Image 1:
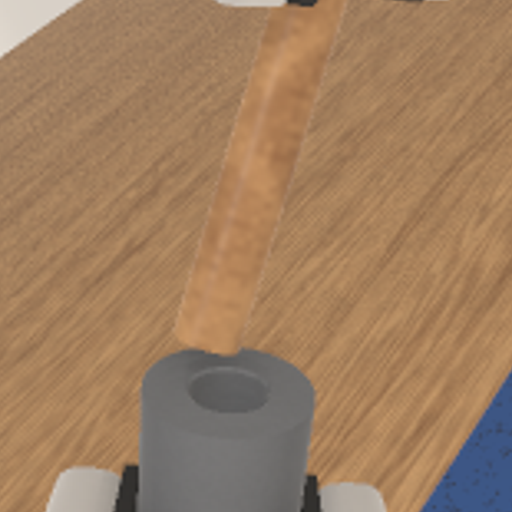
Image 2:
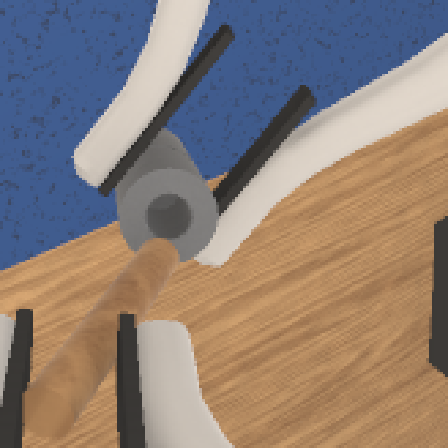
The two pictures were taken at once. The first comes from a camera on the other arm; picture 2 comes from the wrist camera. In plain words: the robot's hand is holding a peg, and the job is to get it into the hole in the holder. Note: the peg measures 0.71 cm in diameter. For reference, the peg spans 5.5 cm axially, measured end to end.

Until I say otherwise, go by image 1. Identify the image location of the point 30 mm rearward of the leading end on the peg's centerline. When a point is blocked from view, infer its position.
(292, 57)
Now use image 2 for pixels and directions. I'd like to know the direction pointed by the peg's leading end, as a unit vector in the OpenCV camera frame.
[0.30, -0.23, 0.93]
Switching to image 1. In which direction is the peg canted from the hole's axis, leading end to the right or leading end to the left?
Left
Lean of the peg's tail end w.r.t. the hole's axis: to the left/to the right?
Right
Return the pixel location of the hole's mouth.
(228, 389)
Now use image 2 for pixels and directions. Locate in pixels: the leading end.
(158, 257)
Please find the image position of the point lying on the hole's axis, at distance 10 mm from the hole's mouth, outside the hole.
(174, 232)
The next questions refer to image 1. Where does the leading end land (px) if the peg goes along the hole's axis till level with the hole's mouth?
(205, 354)
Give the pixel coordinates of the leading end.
(206, 341)
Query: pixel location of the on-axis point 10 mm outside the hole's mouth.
(235, 299)
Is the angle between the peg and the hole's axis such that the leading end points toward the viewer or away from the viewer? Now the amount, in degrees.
Toward, 14 degrees
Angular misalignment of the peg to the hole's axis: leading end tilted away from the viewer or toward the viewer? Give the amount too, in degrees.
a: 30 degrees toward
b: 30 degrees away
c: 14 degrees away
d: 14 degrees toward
d
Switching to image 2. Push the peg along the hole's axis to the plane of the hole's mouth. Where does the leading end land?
(158, 254)
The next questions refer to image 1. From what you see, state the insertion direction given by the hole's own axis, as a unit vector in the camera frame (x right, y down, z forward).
[-0.08, 0.90, 0.43]
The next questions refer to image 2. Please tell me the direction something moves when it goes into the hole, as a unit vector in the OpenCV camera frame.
[-0.01, -0.17, 0.99]
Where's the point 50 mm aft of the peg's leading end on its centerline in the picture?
(59, 395)
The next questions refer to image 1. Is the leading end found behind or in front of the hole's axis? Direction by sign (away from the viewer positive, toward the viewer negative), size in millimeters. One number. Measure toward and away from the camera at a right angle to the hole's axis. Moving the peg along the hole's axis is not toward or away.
6.4
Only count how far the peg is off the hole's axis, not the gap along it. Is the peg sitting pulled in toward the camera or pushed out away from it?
Pushed out away from the camera, 6.4 mm.
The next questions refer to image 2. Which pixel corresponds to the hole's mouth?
(168, 217)
